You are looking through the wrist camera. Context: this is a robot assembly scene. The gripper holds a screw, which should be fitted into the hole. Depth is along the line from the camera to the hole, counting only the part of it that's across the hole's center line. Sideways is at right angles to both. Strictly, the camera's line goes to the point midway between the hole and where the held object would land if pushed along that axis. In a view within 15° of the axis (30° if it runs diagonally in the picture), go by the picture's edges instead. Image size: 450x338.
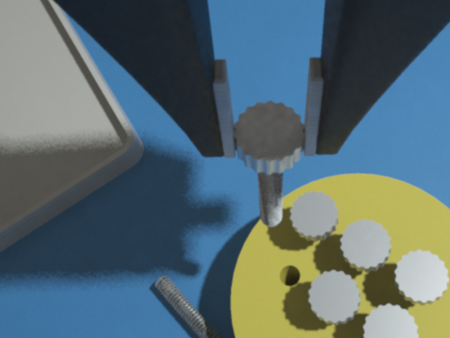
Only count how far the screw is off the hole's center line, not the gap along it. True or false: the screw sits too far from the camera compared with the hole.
True

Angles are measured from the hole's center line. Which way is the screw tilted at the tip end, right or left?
Left

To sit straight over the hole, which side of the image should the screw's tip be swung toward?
Right
